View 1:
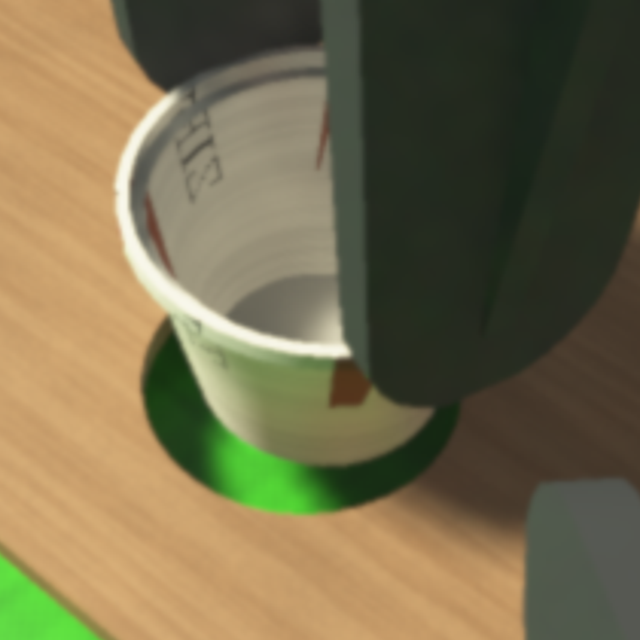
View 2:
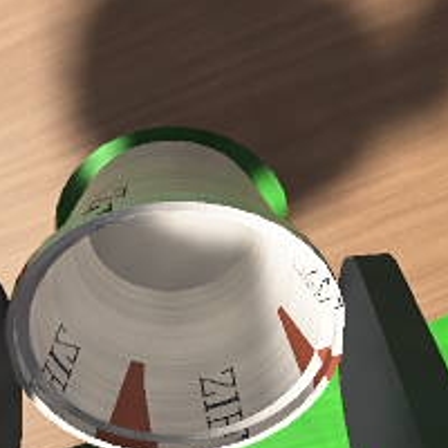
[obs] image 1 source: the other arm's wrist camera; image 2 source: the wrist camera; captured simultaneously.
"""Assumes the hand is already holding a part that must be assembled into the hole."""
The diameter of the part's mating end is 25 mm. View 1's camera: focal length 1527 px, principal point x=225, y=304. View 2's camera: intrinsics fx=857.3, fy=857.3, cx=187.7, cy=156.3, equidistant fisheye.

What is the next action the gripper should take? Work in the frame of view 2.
It's lined up and straight, so guide it straight in.
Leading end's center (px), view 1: x=321, y=364
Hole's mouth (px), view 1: x=301, y=378
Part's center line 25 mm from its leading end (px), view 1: x=331, y=194
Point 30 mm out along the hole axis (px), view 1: x=308, y=168
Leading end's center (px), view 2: x=170, y=220
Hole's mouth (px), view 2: x=172, y=232
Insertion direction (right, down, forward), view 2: [-0.03, -0.48, 0.88]
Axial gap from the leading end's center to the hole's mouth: 1 mm
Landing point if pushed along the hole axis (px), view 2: x=170, y=217
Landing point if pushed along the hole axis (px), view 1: x=321, y=368
